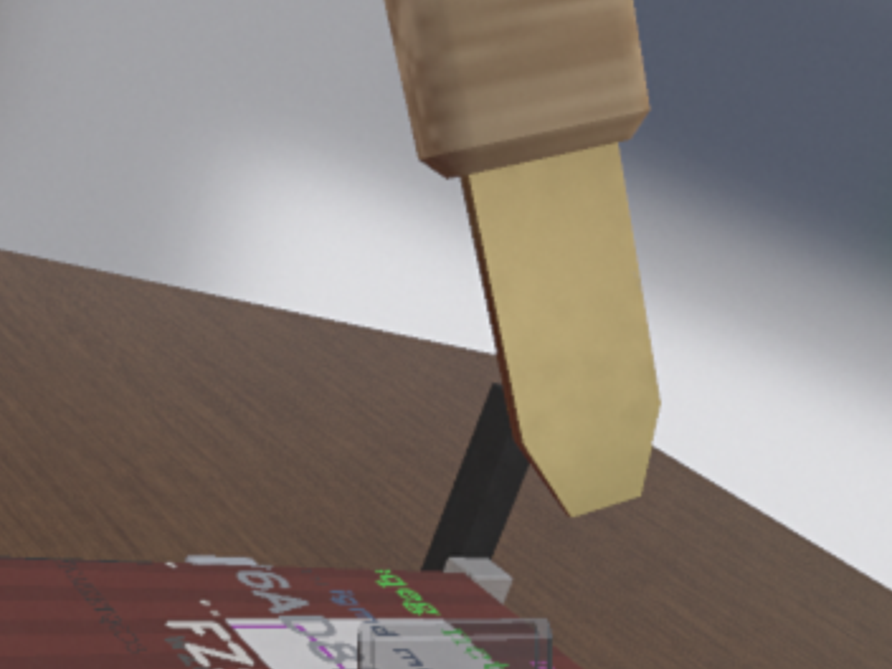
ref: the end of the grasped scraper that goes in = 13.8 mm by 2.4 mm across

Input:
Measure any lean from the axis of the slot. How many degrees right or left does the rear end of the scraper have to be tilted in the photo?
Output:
12° right.
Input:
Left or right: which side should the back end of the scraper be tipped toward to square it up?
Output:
Right
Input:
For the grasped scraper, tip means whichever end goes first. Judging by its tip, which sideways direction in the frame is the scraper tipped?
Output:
Right
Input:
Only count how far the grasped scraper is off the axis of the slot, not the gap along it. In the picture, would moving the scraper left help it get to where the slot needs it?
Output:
Yes
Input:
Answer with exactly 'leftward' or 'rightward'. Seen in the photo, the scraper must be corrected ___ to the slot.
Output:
leftward
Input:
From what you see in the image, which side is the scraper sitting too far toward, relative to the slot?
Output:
The right
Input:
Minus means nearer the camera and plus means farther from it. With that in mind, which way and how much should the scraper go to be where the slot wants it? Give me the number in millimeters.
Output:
-5 mm
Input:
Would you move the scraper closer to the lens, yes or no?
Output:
Yes
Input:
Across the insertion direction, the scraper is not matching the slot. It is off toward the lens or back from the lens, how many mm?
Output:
Back from the lens, 5 mm.
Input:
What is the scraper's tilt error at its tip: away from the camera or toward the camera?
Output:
The tip is off by 3° away from the camera.
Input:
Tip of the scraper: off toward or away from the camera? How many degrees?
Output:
Away, 3°
